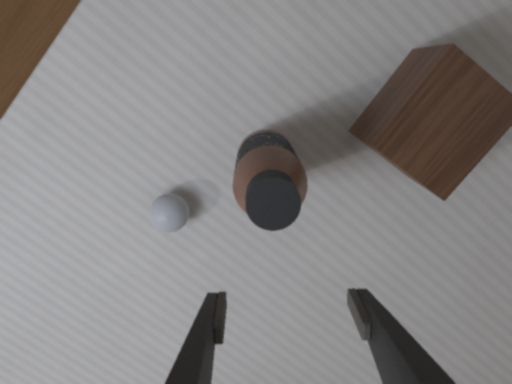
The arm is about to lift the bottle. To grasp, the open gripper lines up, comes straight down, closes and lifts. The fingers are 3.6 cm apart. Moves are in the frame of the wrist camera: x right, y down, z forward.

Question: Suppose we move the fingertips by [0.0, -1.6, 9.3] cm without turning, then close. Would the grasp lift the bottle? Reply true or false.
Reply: false

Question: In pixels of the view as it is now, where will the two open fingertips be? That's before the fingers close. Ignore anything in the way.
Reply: [239, 223] and [307, 221]

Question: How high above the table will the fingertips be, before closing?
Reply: 11.1 cm

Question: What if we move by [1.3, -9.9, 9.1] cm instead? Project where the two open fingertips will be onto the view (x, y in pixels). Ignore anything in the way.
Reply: [263, 62] and [332, 60]

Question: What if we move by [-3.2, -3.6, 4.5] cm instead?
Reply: [157, 181] and [245, 179]

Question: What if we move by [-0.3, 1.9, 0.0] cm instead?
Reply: [216, 361] and [336, 358]

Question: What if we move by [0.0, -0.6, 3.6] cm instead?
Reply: [233, 258] and [326, 256]

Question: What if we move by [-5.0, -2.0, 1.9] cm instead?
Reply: [85, 227] and [189, 225]
